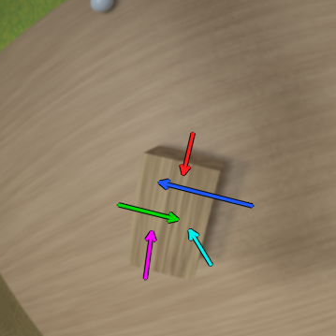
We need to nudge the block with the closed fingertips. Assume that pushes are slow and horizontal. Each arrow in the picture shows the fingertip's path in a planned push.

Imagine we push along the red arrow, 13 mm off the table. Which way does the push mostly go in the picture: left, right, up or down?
down

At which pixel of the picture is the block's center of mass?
(174, 211)

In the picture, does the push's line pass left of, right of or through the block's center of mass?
Through it

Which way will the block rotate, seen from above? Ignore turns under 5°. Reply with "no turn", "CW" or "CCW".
no turn
